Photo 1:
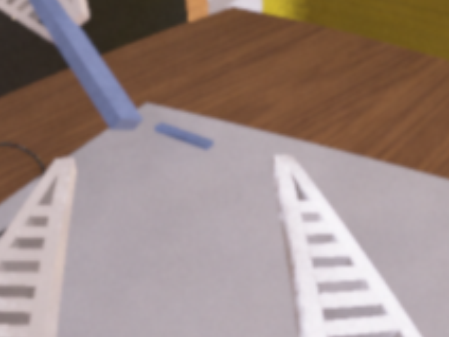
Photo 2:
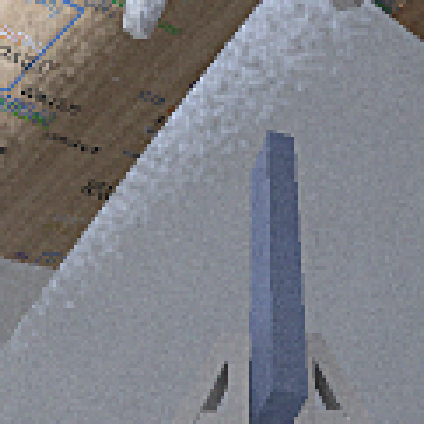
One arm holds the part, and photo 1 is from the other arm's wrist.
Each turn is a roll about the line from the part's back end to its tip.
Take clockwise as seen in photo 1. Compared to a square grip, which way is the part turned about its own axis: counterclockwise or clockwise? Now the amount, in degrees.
counterclockwise, 19 deg
